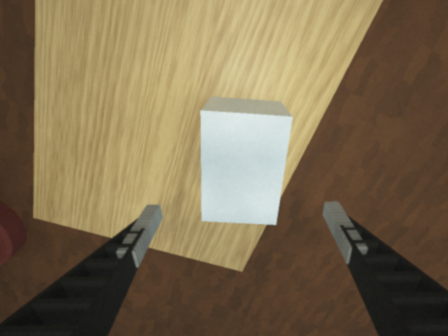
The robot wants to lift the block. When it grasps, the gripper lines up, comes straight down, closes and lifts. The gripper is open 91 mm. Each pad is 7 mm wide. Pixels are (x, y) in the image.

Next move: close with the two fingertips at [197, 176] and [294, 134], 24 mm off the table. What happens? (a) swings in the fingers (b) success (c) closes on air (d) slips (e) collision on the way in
b
